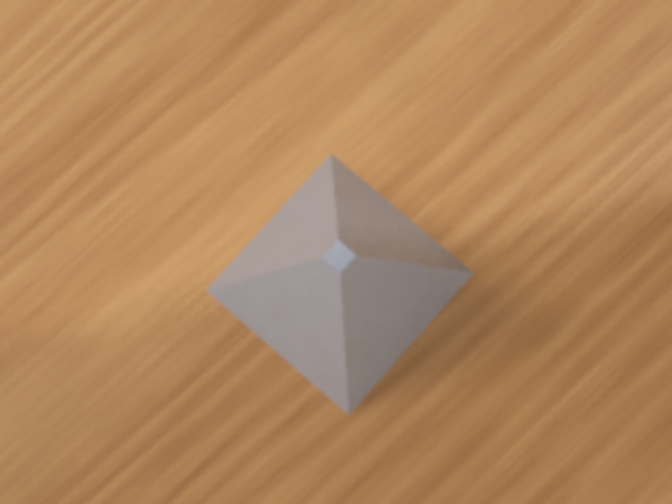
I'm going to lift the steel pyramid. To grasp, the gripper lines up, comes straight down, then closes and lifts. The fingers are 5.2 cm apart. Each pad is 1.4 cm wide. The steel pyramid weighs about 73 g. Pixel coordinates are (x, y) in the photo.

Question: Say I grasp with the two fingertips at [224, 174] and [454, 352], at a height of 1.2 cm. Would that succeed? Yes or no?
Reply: No
